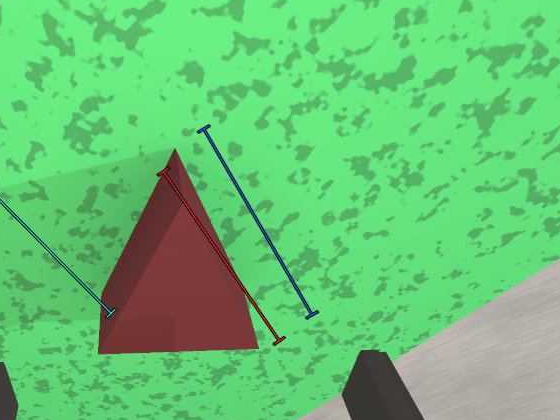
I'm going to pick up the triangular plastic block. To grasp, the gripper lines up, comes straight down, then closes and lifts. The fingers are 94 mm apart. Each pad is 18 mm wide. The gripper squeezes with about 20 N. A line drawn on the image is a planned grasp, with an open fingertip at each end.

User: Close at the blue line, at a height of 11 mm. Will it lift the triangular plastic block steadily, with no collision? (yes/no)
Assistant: no
